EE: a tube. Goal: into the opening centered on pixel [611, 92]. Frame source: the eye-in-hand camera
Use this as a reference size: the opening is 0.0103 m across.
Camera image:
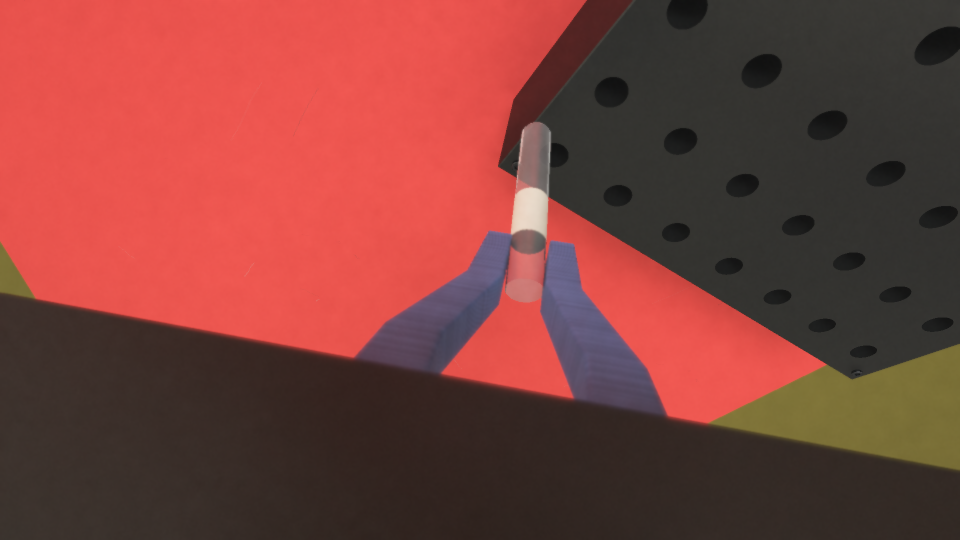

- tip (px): (536, 133)
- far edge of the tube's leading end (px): (536, 144)
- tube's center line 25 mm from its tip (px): (532, 185)
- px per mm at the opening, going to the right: 3.3
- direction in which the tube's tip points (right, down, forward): [0.11, -0.76, 0.64]
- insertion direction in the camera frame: [0.16, -0.75, 0.65]
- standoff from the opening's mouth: 1.1 cm
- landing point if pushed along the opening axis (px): (539, 114)
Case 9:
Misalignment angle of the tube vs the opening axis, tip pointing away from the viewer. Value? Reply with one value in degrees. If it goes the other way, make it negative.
-1
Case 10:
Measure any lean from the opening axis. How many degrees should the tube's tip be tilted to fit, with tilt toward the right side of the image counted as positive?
3°
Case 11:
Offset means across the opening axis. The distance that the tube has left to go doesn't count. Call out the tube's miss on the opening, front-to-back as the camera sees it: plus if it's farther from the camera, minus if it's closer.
+8 mm
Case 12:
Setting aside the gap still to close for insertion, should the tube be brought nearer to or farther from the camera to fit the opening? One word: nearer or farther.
nearer
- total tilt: 3 deg
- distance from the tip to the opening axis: 2.4 cm
